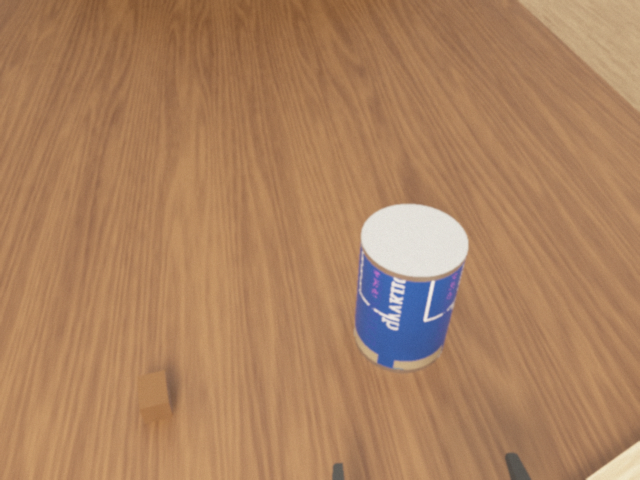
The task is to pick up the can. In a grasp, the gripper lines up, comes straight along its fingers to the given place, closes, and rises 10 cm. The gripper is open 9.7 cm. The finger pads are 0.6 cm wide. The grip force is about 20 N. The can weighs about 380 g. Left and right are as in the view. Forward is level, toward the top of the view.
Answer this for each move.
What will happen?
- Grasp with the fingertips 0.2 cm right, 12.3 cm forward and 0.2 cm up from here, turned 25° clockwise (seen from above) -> It's held firmly, and lifts cleanly.
